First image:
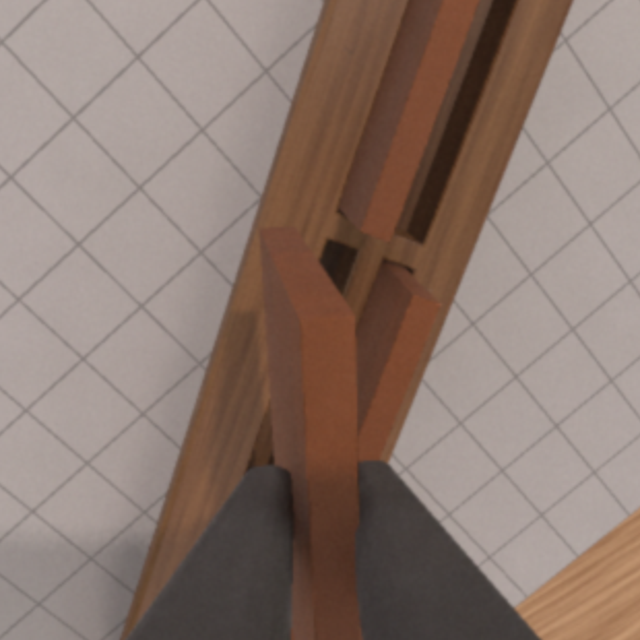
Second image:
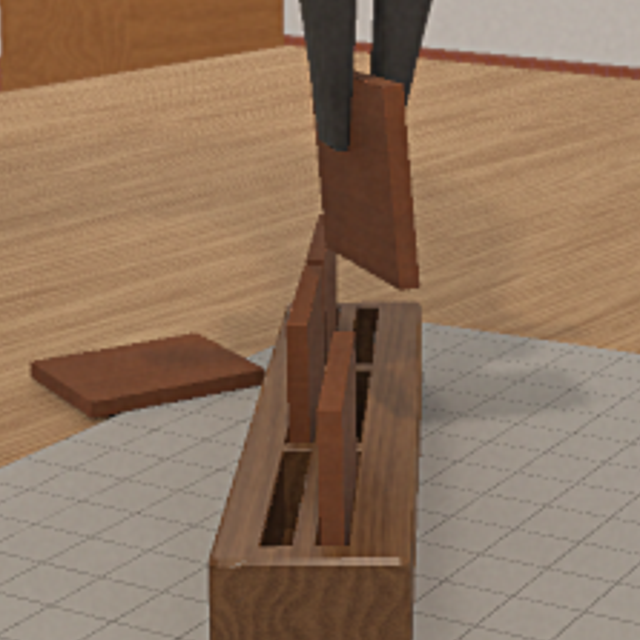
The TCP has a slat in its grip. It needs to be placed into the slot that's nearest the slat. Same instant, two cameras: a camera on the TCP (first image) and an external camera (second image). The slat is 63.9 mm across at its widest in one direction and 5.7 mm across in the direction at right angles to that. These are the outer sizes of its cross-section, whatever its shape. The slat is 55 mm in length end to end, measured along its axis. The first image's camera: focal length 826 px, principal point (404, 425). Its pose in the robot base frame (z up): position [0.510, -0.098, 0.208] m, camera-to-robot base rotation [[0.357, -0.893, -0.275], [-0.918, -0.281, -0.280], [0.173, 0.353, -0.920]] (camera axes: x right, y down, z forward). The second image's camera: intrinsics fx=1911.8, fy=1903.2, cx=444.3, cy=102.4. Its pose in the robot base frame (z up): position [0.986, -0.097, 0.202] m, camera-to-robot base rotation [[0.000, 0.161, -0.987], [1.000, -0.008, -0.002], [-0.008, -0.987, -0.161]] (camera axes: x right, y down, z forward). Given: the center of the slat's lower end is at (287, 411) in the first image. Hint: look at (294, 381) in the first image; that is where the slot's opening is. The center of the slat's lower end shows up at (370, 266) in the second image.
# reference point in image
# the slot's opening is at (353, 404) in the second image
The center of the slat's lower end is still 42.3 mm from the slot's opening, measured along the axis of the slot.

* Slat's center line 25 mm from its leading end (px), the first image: (305, 472)
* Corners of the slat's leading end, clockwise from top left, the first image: (259, 227), (294, 226), (311, 563), (281, 567)
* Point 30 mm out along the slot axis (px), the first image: (302, 428)
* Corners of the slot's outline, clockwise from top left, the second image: (346, 370), (370, 369), (360, 442), (333, 442)
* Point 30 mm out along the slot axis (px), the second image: (351, 303)
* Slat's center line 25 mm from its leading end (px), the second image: (362, 179)
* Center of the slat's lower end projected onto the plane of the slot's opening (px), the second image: (372, 411)
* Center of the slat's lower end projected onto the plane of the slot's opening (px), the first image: (279, 347)
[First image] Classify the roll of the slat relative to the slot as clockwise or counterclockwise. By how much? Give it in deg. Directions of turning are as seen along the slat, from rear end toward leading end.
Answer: Counterclockwise, 22°
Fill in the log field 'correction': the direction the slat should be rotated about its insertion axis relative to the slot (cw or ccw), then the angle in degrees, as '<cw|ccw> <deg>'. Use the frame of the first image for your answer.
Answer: cw 22
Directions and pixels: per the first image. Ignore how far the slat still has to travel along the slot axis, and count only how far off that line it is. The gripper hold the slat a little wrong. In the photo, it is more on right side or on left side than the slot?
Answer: Left side
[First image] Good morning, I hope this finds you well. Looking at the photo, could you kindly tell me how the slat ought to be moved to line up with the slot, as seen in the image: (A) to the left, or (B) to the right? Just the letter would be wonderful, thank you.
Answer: B
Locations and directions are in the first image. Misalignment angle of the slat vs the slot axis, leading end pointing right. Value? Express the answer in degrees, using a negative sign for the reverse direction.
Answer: -3
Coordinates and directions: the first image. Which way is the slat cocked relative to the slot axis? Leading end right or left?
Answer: Left
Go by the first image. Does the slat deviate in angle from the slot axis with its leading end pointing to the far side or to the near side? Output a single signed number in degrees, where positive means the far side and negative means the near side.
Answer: -2
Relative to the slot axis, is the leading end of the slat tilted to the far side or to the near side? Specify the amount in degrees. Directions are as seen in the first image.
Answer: Near side, 2°
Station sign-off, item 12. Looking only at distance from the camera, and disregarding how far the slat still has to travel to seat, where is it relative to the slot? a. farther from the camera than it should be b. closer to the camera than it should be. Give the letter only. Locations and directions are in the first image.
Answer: b
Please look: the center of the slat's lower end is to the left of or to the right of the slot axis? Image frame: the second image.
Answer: Right
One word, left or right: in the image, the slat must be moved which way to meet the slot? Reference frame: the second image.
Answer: left
